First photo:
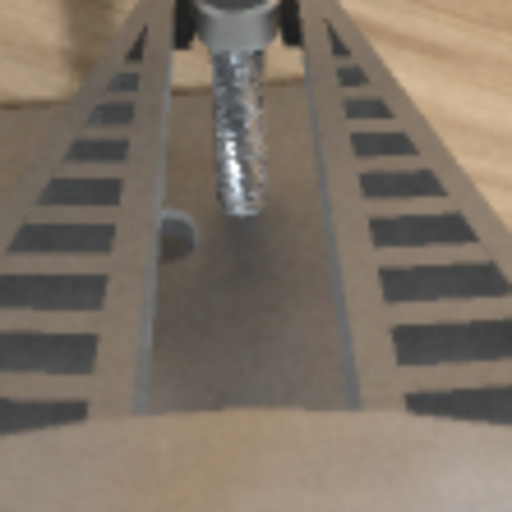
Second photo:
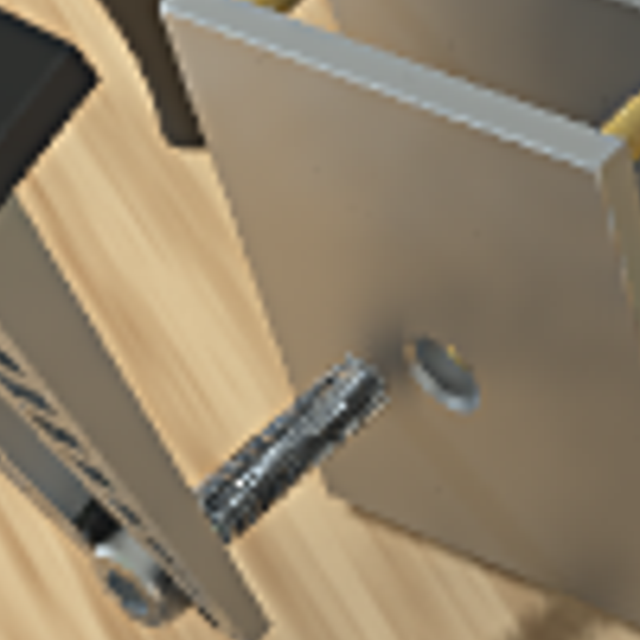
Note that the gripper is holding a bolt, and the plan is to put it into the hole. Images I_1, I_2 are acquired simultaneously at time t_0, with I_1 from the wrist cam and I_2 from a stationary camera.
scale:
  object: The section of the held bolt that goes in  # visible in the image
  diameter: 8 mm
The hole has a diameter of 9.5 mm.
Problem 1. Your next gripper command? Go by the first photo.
Tilt the bolt's rear end 3.4° to the left, pivoting on its leading end. Move the bolt 12.9 mm to the left and 4.2 mm nearer to the camera. Then slide it straight in.
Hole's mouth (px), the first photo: (164, 235)
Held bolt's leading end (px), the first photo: (241, 199)
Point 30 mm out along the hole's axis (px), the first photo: (139, 99)
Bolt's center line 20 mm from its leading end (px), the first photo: (239, 109)
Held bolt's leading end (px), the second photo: (366, 381)
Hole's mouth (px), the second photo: (442, 374)
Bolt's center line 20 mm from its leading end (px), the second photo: (258, 476)
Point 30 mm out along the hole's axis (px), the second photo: (289, 526)
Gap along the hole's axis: 1.4 mm
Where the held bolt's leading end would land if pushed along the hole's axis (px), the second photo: (373, 374)
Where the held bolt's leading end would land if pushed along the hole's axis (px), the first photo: (241, 205)
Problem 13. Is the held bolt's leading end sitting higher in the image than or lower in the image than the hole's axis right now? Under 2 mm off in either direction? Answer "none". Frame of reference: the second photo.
Higher
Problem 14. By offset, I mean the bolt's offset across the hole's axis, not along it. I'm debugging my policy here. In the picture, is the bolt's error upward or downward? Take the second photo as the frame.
Upward
